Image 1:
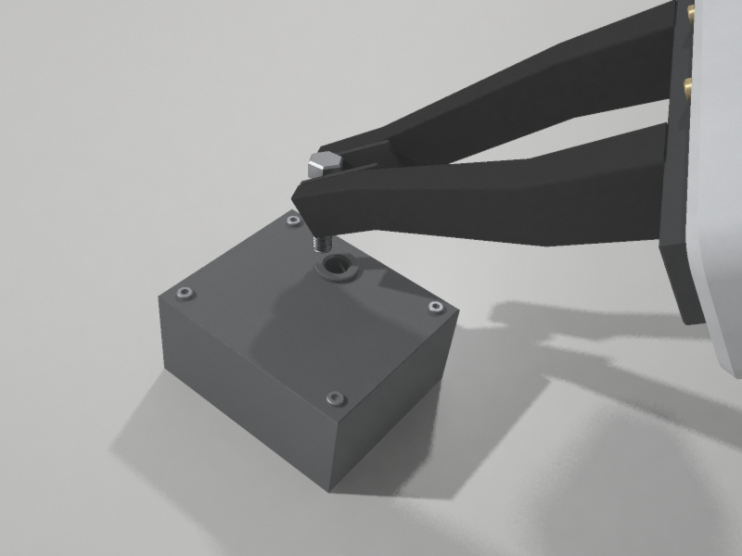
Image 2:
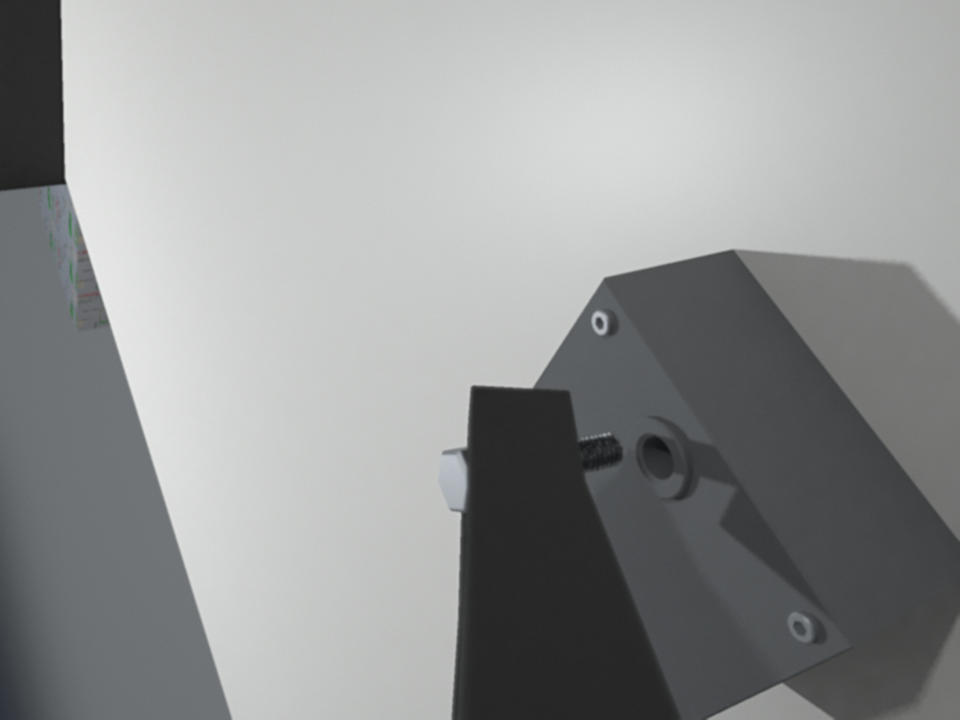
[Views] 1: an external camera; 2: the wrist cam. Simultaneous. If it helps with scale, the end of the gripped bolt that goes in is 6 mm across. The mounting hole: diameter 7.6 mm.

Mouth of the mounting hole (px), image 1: (336, 263)
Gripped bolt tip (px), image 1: (322, 248)
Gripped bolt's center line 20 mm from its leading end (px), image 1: (324, 192)
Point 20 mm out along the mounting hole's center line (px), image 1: (342, 213)
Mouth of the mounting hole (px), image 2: (654, 459)
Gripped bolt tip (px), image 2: (613, 449)
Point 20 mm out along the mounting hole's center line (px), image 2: (560, 495)
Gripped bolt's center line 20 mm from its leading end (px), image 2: (513, 469)
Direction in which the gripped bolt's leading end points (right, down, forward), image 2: [0.86, -0.10, 0.50]
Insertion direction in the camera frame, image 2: [0.84, -0.22, 0.50]
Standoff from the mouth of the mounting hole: 4.8 mm
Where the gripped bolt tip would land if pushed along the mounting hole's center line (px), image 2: (634, 442)
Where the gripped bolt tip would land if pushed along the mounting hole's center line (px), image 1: (321, 259)
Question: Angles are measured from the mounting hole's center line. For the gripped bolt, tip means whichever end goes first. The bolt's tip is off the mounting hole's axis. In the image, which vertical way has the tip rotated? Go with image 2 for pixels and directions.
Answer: Down
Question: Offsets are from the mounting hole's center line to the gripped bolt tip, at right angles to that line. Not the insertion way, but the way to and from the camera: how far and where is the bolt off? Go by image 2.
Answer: 3.4 mm too far from the camera
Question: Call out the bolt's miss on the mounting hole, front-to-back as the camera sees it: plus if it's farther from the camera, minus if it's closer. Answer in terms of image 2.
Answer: +3.4 mm
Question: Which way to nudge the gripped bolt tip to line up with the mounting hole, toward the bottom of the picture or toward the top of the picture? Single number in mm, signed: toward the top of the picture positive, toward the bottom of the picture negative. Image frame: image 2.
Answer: -3.9
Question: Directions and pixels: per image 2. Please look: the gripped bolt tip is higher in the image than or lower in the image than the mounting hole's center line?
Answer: Higher
